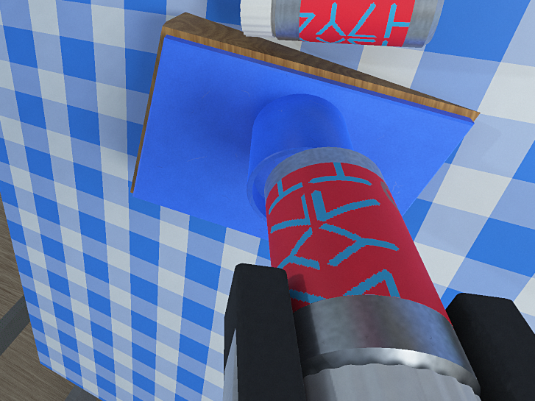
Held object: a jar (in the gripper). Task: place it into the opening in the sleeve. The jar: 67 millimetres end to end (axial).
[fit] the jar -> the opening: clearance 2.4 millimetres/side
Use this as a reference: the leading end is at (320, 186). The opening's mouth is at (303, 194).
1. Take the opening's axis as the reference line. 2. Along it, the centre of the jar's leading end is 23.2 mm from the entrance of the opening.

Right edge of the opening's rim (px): (358, 191)
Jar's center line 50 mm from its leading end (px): (369, 372)
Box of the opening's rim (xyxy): [252, 153, 358, 230]
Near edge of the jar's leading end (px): (317, 148)
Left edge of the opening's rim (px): (252, 196)
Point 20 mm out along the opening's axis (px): (306, 233)
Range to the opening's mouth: 15.4 cm
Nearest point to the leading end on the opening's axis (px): (307, 241)
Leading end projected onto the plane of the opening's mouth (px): (313, 143)
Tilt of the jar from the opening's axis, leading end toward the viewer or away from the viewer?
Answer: Toward
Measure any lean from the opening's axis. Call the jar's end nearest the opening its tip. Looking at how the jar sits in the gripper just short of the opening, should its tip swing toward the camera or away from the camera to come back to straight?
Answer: Its tip should swing 6° away from the camera.
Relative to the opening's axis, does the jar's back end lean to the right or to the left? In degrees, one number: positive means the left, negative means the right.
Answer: -4
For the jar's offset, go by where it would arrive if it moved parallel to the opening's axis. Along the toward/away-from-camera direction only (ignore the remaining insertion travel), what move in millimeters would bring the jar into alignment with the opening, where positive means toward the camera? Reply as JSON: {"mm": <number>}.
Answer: {"mm": -22}
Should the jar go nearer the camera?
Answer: No
